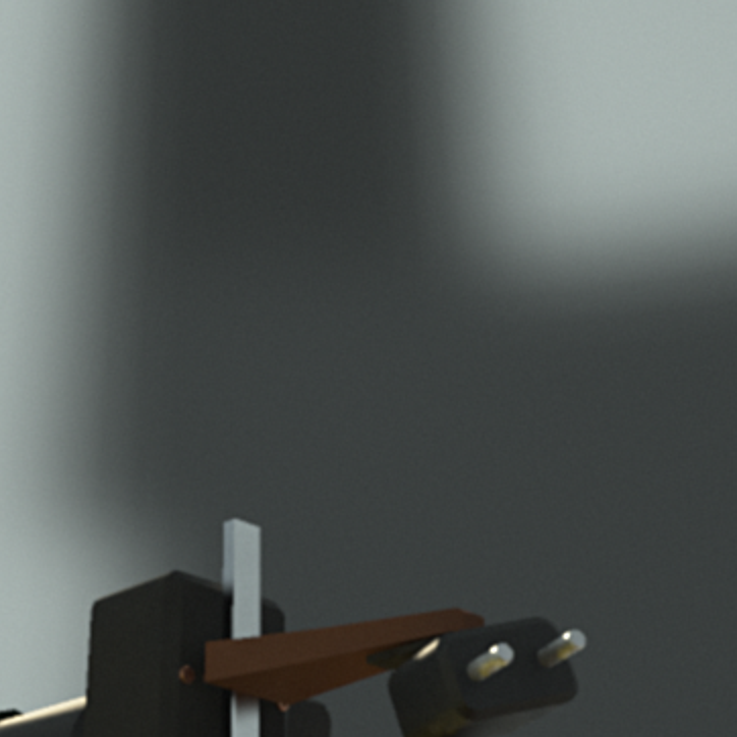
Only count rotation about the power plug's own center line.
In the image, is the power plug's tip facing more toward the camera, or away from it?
Toward
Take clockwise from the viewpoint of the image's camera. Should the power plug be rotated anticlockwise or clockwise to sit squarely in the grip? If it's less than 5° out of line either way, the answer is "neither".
Clockwise
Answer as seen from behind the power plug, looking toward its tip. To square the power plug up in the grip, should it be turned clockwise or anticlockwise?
Anticlockwise
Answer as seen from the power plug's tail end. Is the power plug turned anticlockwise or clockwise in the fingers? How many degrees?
Clockwise, 16.8°
